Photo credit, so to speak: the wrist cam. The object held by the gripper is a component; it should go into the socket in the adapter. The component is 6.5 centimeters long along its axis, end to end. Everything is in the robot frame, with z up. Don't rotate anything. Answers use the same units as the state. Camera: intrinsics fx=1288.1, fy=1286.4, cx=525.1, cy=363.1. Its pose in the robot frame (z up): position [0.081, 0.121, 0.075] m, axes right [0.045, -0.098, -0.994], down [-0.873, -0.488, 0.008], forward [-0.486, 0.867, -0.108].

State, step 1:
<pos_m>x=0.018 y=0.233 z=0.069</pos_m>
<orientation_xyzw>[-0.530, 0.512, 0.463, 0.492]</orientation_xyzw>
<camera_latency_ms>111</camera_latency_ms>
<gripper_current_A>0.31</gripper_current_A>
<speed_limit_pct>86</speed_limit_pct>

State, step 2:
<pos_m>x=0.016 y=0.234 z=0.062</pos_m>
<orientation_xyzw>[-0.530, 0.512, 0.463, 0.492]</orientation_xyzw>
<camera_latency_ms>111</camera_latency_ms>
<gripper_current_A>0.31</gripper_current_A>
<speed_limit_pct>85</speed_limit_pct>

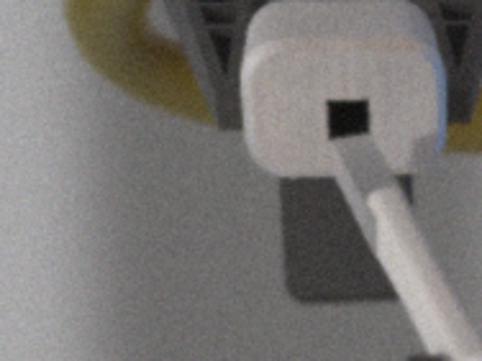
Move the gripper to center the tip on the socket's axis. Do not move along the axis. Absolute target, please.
x=0.016 y=0.234 z=0.062
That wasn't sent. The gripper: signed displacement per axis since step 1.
x=-0.002 y=0.001 z=-0.007
